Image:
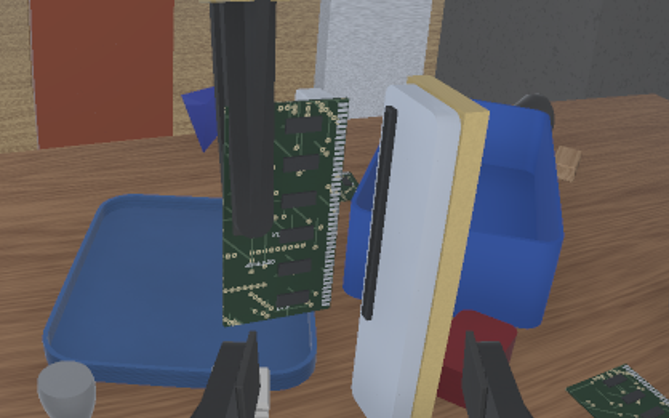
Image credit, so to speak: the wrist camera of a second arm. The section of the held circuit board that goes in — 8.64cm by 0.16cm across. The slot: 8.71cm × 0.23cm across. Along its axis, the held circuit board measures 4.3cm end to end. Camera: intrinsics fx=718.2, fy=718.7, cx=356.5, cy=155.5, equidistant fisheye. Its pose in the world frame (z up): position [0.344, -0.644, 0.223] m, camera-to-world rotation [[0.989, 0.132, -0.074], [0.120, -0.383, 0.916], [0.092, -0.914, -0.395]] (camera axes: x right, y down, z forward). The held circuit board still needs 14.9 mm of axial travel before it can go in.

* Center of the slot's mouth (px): x=374, y=221
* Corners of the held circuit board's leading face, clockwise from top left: x=347, y=102, x=349, y=104, x=330, y=304, x=329, y=301
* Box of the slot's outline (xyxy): [362, 114, 388, 313]
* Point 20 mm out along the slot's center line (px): x=325, y=228
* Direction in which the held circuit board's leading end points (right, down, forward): [0.90, -0.09, 0.42]
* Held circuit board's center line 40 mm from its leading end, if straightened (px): x=232, y=224
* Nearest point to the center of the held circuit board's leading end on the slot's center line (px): x=338, y=226
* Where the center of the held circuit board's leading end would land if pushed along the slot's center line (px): x=375, y=205

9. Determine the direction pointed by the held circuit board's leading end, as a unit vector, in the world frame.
[0.85, 0.53, 0.00]

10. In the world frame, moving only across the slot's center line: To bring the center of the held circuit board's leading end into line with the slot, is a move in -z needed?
Yes

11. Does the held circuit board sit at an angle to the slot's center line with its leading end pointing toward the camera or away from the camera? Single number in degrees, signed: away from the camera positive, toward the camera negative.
0

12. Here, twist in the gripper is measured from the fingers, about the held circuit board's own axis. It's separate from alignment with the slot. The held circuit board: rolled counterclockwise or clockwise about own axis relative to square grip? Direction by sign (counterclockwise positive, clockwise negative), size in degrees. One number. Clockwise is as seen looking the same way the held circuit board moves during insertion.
-12

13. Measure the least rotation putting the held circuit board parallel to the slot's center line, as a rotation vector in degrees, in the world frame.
[0, 0, 0]

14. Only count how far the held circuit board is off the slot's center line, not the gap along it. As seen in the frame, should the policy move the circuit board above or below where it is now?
Below

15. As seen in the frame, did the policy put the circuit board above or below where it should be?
Above
